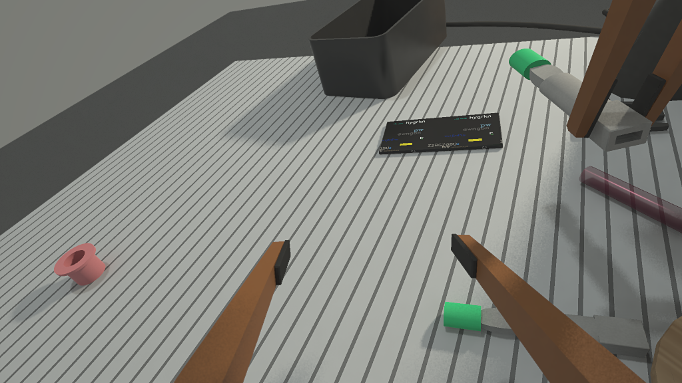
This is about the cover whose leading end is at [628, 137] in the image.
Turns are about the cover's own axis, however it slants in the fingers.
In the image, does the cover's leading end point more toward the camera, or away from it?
Toward
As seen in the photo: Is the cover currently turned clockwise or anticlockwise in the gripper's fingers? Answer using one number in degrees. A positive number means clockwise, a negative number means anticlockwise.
-16
